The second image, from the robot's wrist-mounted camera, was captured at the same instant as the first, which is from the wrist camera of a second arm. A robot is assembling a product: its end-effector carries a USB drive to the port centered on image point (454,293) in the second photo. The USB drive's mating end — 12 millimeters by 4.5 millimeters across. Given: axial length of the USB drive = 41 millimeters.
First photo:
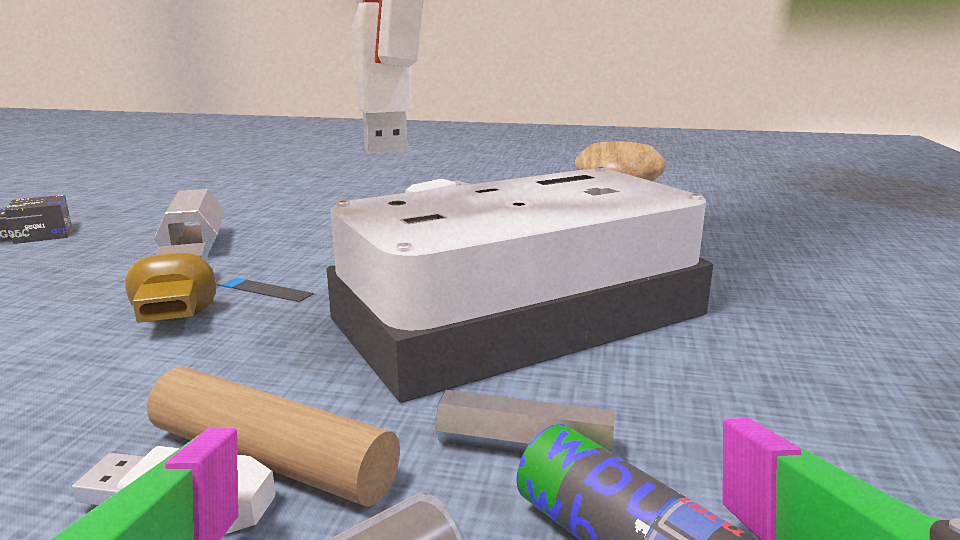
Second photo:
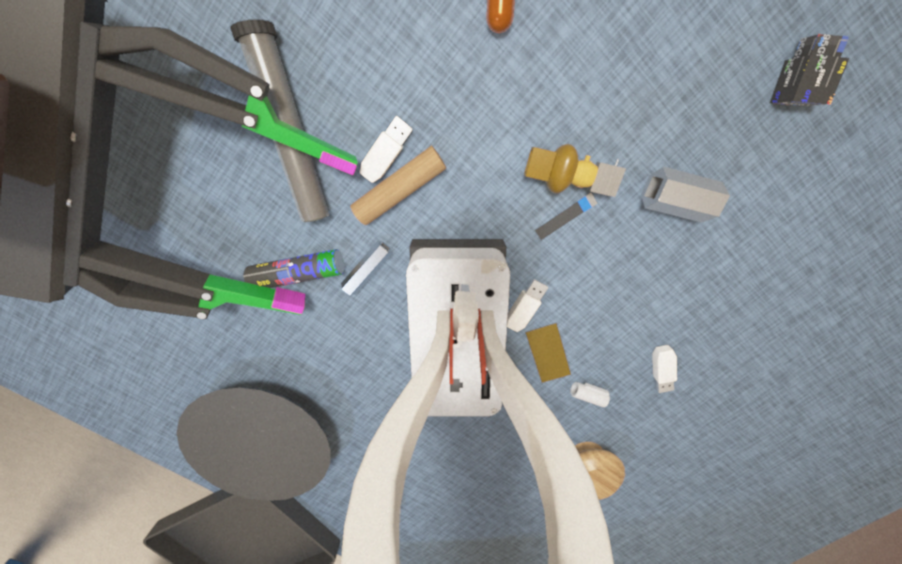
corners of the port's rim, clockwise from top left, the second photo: (450, 283), (459, 283), (458, 302), (450, 302)
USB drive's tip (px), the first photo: (386, 150)
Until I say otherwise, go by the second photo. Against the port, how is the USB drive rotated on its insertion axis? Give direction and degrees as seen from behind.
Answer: Clockwise 5.8°
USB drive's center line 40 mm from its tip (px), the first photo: (379, 7)
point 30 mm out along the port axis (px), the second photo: (455, 316)
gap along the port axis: 21.2 mm
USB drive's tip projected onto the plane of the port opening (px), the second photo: (463, 279)
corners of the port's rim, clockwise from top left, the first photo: (401, 219), (438, 214), (445, 217), (408, 223)
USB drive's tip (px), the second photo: (463, 294)
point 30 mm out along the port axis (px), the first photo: (420, 121)
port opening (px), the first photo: (423, 218)
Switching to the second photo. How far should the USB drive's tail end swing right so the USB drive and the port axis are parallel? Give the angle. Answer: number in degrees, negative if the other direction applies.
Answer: 0.0
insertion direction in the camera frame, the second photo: [0.00, -0.39, 0.92]
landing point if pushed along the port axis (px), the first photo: (389, 219)
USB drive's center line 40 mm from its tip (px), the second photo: (466, 331)
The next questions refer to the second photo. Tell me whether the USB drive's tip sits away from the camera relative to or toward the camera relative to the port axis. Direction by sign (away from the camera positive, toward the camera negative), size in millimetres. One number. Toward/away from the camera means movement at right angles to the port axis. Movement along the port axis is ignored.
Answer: -9.0
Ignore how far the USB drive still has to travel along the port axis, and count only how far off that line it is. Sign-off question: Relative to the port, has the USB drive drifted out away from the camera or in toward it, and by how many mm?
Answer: In toward the camera, 9.0 mm
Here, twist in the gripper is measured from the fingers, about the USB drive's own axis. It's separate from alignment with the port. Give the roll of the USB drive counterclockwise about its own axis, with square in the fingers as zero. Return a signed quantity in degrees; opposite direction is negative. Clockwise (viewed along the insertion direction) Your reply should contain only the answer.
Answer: -5.8
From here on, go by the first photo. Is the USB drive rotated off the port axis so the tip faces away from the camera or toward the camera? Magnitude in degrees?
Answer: 0.0 degrees
